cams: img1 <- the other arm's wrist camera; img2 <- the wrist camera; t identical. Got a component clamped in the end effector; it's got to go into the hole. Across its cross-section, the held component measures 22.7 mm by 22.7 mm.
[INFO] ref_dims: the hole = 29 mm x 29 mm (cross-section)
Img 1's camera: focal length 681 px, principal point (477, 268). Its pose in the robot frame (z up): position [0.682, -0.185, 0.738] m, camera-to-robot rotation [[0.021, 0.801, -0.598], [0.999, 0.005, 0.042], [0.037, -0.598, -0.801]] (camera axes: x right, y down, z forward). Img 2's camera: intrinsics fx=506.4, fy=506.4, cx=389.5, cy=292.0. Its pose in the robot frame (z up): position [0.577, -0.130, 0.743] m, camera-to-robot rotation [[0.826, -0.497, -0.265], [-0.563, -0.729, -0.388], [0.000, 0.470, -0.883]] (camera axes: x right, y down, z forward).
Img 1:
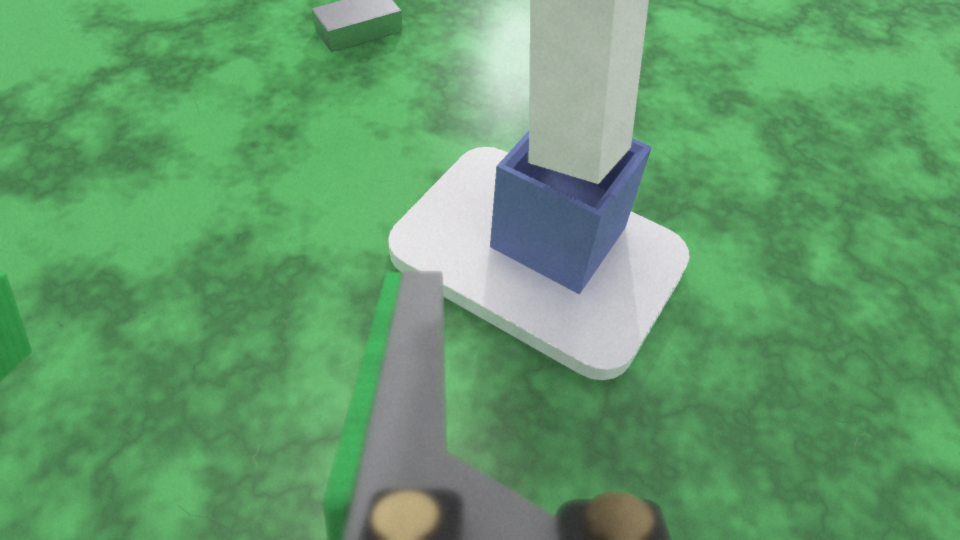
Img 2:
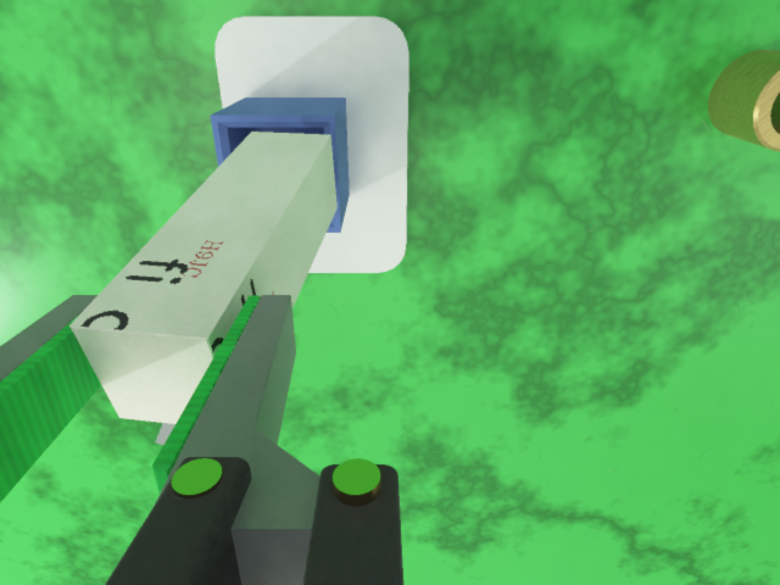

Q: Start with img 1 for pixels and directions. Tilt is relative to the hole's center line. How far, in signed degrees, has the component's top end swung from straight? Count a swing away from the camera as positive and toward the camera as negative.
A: +11°

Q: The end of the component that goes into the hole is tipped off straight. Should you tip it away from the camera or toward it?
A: away

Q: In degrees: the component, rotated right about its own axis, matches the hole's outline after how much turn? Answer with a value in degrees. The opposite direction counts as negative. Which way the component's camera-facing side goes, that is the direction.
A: 0

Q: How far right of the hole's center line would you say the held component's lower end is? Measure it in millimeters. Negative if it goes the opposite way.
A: 1.4

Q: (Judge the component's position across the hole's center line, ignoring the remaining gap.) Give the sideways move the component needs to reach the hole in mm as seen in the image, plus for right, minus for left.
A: -1.4 mm

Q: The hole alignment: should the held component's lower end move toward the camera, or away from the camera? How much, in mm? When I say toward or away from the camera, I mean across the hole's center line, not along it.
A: away, 7.9 mm

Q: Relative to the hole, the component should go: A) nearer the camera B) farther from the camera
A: B
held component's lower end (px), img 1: (580, 155)
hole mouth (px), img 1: (575, 156)
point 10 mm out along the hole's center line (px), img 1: (580, 132)
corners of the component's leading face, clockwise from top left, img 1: (528, 163), (564, 129), (630, 148), (598, 184)
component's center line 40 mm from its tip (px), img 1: (589, 24)
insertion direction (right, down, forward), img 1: [-0.04, 0.60, 0.80]
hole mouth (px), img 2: (279, 177)
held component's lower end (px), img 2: (296, 170)
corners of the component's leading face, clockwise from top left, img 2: (252, 131), (331, 134), (337, 207), (265, 203)
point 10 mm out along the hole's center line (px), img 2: (272, 186)
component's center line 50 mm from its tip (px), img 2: (231, 270)
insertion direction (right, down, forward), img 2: [0.00, -0.47, 0.88]
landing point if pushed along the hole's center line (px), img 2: (300, 164)
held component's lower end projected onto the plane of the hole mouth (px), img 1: (576, 174)

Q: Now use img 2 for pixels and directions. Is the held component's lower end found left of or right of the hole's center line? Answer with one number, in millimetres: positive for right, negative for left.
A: 7.0

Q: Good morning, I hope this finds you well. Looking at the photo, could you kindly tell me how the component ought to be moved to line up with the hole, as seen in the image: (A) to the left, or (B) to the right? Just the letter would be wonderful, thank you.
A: A

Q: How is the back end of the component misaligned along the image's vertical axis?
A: Tilted down

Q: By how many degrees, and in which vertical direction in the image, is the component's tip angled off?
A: 10° up
